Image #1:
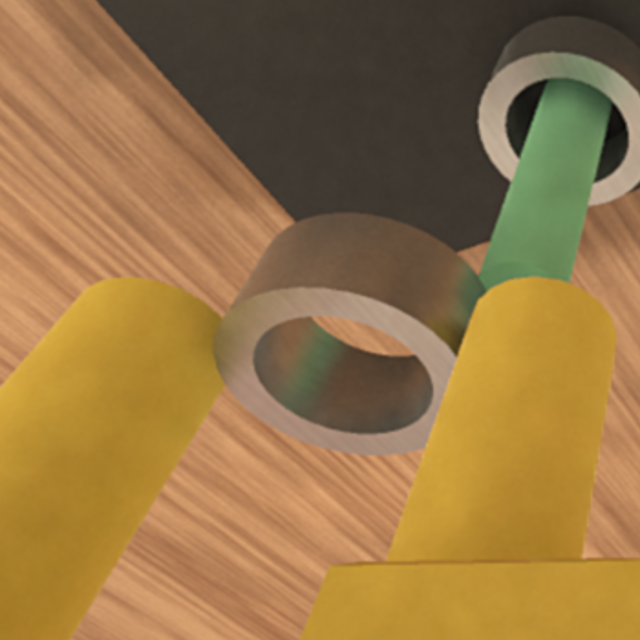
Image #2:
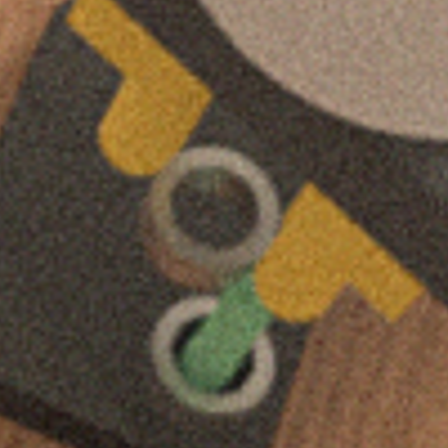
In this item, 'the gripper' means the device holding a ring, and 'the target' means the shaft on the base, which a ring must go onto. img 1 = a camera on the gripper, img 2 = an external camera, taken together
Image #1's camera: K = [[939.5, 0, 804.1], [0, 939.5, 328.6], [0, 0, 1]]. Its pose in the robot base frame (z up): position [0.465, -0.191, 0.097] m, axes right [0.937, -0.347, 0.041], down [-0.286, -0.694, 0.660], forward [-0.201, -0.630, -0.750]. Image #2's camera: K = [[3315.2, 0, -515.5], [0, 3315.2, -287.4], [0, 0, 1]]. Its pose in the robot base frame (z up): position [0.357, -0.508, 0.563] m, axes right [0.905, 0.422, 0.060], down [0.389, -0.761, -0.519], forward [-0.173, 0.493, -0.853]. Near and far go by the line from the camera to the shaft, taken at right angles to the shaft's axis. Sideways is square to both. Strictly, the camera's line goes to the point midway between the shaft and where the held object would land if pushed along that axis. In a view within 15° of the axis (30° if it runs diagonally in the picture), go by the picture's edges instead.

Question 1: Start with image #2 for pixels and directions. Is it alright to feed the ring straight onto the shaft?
No. Move the ring 9.6 mm to the right and 10.3 mm toward the bottom of the picture. Then slide it straight on.
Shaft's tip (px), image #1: (519, 297)
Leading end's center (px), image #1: (380, 300)
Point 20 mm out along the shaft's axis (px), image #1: (477, 442)
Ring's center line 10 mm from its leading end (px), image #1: (348, 370)
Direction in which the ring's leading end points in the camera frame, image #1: [-0.03, -0.68, 0.73]
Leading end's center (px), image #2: (200, 230)
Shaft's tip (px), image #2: (260, 287)
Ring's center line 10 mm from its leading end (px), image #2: (213, 209)
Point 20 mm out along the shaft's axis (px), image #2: (290, 244)
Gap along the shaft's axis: 0.5 mm
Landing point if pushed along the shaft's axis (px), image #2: (200, 231)
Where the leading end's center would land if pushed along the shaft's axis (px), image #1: (381, 297)
